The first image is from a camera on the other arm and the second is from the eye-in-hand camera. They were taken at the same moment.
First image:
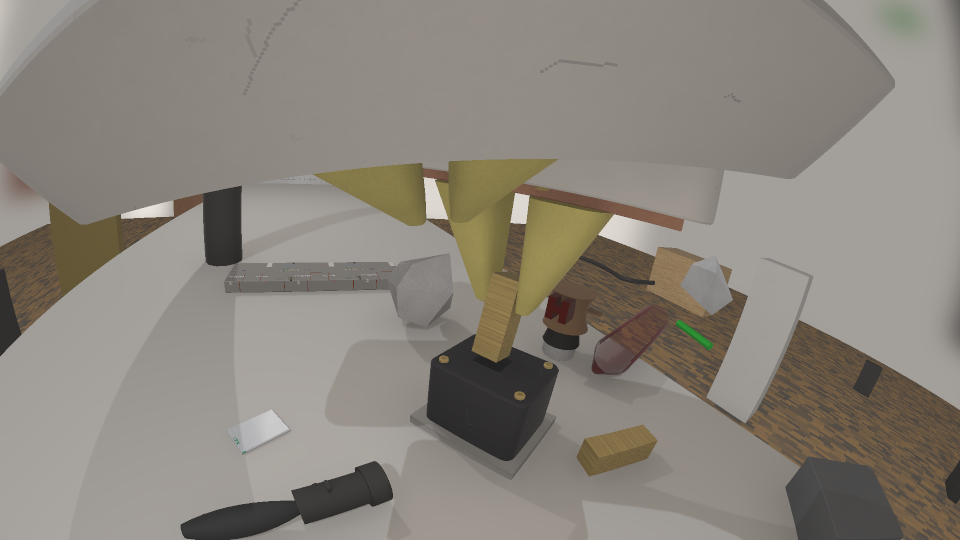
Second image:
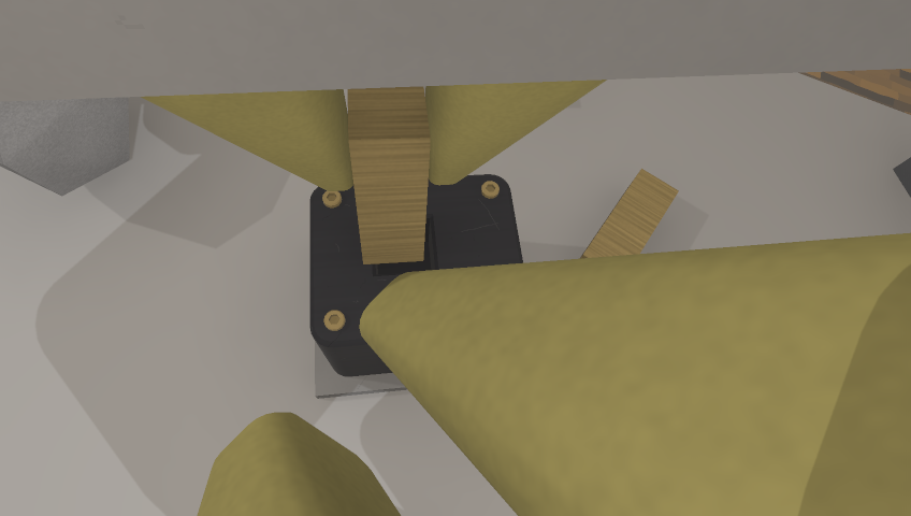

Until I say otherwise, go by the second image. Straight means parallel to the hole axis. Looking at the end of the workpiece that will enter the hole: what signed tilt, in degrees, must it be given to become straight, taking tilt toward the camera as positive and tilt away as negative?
-9°
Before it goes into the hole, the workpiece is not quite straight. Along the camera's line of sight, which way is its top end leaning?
Away from the camera
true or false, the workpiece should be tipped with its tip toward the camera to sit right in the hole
false
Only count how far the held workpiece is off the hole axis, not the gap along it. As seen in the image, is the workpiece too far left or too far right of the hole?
Too far left
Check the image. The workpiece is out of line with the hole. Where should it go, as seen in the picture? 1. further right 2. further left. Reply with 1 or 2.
1
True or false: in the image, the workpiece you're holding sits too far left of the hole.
True
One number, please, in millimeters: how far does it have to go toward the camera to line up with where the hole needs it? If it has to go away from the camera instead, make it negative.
+0.6 mm
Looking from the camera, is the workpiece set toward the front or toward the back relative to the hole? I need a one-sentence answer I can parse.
It is set toward the back.
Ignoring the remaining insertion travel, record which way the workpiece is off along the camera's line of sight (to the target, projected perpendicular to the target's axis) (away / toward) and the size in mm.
Away, 0.6 mm
